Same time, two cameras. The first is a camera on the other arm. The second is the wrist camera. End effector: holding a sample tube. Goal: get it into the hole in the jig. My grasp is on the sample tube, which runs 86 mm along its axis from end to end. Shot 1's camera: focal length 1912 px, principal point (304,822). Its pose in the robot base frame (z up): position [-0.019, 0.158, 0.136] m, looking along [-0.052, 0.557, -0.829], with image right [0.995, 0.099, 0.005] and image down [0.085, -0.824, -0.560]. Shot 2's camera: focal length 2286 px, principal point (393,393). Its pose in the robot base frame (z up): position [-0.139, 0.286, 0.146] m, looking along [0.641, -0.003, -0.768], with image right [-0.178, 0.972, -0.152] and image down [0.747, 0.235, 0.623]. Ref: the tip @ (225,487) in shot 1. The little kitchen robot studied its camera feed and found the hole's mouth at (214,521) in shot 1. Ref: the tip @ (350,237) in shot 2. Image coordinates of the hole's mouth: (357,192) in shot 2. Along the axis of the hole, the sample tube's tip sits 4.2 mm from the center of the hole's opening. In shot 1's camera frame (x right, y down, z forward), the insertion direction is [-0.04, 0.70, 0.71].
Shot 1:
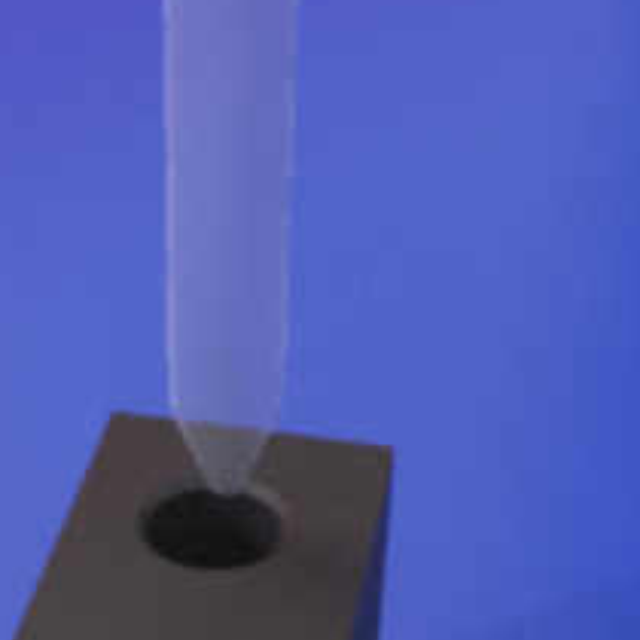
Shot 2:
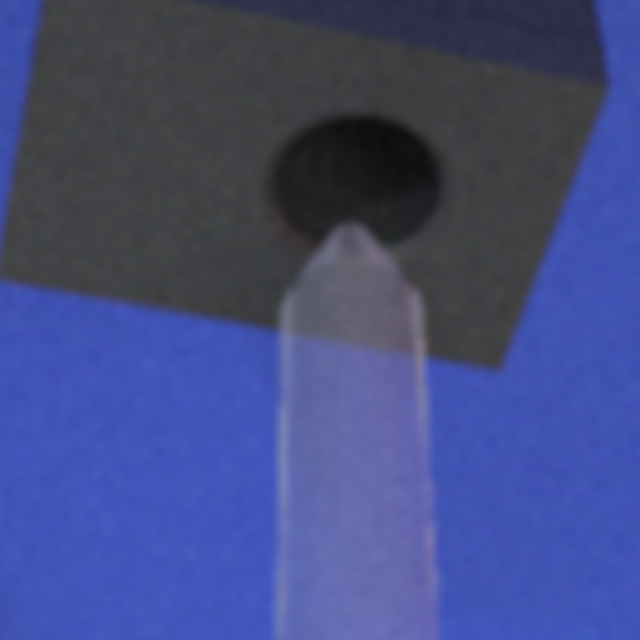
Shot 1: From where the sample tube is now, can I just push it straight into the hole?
Yes. It's lined up and straight, so slide it straight in.
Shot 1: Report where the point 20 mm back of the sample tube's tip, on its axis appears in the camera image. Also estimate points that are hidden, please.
(227,290)
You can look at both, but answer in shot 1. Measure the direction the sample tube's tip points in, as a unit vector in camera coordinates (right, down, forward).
[-0.04, 0.70, 0.71]
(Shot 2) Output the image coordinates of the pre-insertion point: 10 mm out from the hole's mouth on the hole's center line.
(359,275)
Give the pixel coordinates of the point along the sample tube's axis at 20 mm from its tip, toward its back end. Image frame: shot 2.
(353,418)
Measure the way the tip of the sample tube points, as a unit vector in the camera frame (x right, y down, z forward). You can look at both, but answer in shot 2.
[-0.03, -0.67, 0.74]
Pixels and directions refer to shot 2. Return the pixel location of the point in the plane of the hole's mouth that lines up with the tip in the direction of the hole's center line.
(350,203)
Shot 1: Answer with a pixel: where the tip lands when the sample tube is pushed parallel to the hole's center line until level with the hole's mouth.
(225,524)
